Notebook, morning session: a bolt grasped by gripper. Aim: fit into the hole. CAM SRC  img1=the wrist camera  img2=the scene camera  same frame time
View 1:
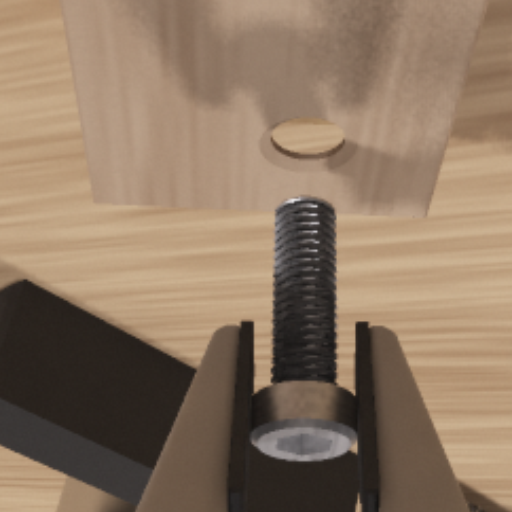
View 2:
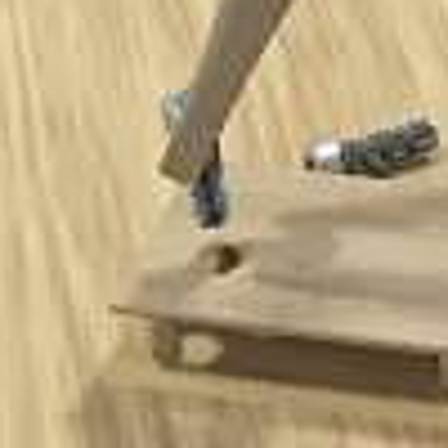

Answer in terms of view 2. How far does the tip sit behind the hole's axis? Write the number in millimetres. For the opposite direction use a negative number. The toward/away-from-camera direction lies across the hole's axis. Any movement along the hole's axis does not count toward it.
0
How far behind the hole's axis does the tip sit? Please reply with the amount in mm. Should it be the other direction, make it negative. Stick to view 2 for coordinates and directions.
0
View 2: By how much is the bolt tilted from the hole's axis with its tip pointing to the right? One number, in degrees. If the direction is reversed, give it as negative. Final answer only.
0
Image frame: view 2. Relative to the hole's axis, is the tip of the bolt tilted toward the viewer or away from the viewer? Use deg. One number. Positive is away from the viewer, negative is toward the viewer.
0
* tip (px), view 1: (305, 211)
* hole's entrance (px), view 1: (308, 145)
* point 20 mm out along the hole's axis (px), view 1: (305, 329)
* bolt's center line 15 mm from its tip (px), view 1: (304, 354)
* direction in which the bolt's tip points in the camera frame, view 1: [0.00, -0.87, 0.49]
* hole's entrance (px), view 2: (220, 255)
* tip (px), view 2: (212, 217)
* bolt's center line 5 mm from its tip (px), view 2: (208, 193)
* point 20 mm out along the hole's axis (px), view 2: (202, 155)
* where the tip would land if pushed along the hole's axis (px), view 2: (219, 254)
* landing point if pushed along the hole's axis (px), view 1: (306, 146)
